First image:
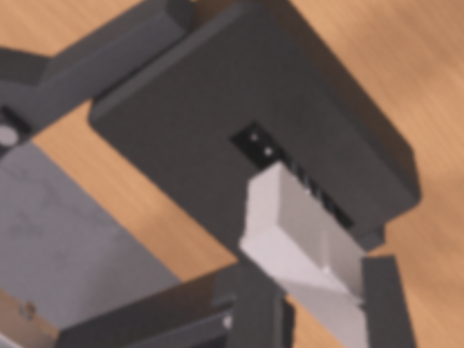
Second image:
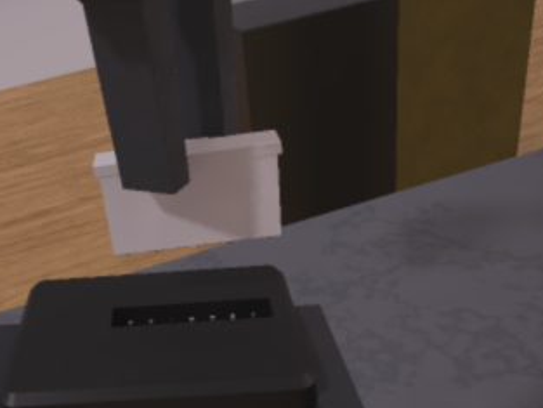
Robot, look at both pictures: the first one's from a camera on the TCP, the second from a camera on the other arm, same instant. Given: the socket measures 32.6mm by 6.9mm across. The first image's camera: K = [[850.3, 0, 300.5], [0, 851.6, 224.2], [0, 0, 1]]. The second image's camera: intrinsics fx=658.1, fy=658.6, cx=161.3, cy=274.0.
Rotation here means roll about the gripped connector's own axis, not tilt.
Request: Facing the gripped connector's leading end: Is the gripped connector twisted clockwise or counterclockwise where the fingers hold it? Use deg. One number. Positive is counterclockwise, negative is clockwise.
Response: -31.6

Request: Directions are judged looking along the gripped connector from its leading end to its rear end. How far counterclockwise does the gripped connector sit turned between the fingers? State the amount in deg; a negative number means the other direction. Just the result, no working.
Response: -31.6

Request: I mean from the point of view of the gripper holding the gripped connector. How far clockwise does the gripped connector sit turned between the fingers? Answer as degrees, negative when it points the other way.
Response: -31.6

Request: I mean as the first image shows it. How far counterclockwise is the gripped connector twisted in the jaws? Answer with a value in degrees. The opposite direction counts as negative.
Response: 31.6
